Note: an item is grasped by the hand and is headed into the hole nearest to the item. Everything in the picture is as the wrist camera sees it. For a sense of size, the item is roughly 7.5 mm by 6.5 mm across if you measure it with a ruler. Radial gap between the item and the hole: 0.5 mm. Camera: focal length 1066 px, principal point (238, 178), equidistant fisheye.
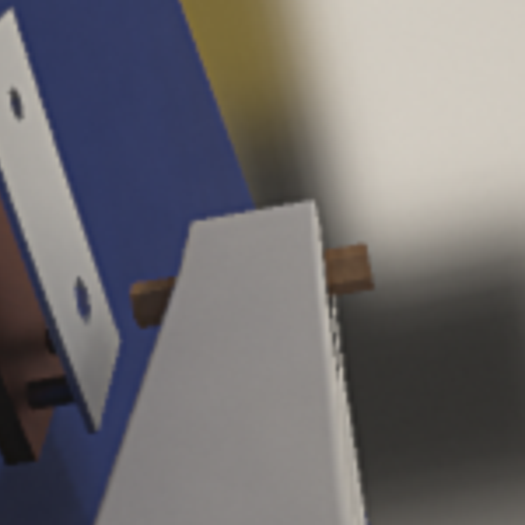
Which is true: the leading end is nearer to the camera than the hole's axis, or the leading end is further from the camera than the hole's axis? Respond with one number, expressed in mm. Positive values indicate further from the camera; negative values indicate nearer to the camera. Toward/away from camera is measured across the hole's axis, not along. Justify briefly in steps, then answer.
Leading end at (136, 306), hole at (83, 300)
Gap along the axis ≈ 9.5 mm
Pushed straight in, it lands at (80, 316)
Its miss has a component of 5.5 px nearer to the camera
Scale that way ≈ 1.75 px/mm
Offset = 5.5 / 1.75 = 3.1 mm
Final answer: -3.1
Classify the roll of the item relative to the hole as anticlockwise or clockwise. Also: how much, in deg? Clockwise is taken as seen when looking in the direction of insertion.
Can't tell exactly from this view: probably between 26° clockwise and 9° anticlockwise. A closer look or another angle would help.
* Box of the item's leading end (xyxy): [130, 284, 141, 327]
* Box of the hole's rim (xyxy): [74, 276, 91, 324]
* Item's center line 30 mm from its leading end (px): (320, 274)
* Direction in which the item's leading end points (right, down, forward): [-0.98, 0.18, 0.10]
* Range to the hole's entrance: 17.8 cm
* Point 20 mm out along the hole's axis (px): (199, 278)
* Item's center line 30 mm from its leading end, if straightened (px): (319, 270)
